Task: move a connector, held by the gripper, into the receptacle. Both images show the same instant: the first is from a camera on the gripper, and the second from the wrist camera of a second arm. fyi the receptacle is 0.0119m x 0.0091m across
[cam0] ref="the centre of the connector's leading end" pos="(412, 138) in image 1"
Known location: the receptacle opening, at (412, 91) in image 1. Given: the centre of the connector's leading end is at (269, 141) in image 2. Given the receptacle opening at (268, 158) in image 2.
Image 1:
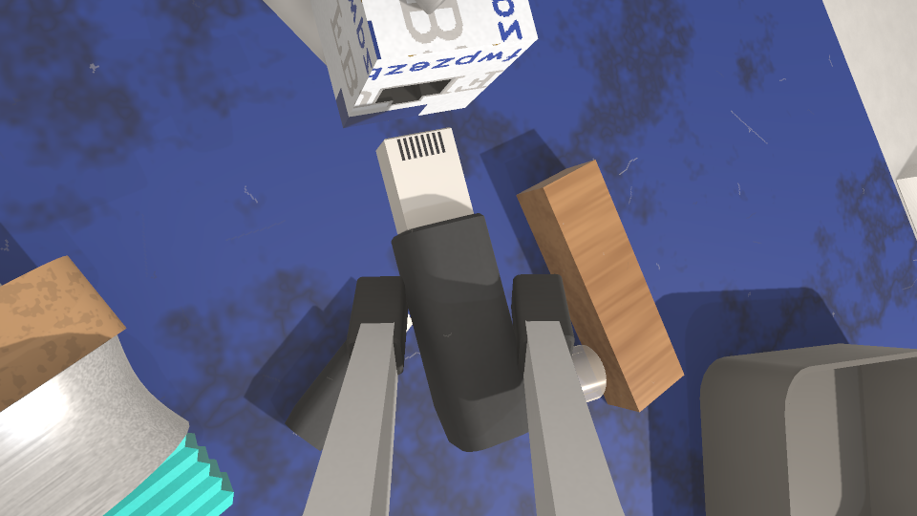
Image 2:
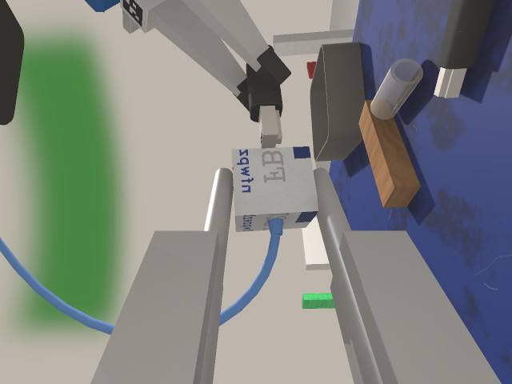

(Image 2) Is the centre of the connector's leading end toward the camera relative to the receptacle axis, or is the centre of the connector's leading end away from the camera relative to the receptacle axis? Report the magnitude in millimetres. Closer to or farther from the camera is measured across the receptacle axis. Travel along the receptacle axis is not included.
Toward, 1.7 mm

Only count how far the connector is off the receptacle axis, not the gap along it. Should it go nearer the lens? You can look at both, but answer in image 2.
No

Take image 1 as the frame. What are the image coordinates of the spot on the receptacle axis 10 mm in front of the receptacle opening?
(428, 149)

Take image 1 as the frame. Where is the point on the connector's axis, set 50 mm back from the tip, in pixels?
(489, 430)

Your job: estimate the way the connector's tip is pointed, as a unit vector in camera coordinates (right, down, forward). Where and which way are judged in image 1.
[-0.25, -0.97, 0.00]

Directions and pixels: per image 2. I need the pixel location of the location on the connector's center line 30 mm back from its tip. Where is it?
(263, 87)

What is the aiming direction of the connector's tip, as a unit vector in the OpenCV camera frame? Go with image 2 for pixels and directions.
[0.08, 0.93, -0.36]

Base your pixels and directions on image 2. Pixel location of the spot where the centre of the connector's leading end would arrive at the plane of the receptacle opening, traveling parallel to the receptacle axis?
(271, 156)

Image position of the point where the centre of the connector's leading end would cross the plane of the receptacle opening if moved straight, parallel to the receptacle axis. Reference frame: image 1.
(401, 94)
